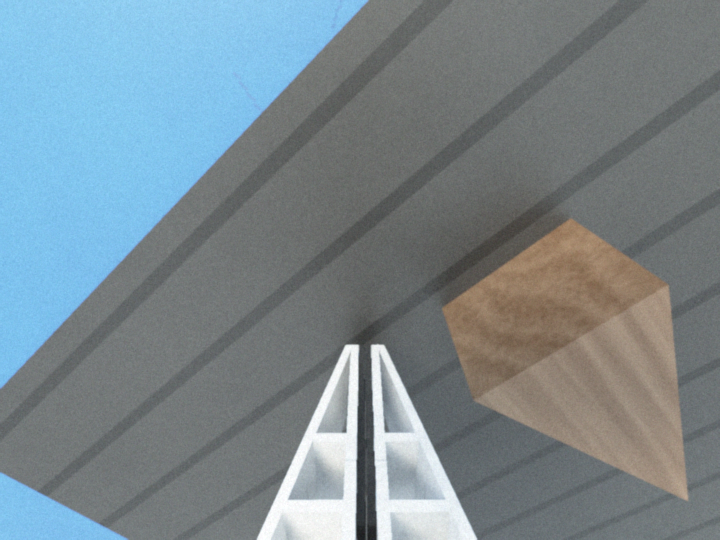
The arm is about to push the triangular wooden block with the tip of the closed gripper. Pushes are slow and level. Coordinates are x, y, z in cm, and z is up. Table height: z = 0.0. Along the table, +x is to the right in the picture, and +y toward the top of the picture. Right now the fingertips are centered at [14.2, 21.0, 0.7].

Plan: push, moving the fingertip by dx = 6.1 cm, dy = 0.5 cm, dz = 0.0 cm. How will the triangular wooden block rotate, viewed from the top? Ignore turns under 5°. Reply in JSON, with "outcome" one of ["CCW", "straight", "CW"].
{"outcome": "CCW"}

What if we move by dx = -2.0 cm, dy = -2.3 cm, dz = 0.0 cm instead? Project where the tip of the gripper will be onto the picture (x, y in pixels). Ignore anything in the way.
[292, 432]

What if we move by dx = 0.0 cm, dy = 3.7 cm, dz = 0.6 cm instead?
[366, 236]
